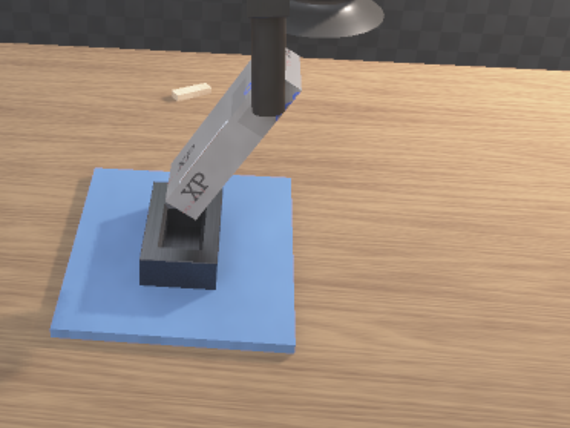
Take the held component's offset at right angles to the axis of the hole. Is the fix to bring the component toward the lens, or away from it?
Away from the lens, 6.0 mm.
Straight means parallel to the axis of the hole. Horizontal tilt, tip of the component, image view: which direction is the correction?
Right
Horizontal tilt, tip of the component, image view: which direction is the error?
Left
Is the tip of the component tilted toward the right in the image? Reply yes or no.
no
